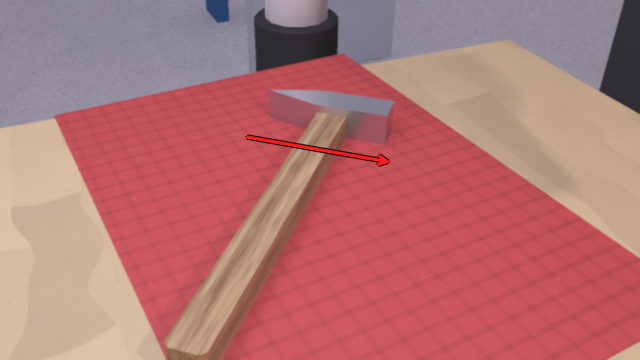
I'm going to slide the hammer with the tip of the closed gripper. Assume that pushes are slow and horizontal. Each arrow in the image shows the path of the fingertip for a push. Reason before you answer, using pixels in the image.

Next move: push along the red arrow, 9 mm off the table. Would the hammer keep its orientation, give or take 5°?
Center of mass: (332, 126)
Path: (247, 137) to (387, 161)
Looking along the push, its line passes 30 mm right of the center of mass.
Pushing on the right turns it counterclockwise.
Answer: No.
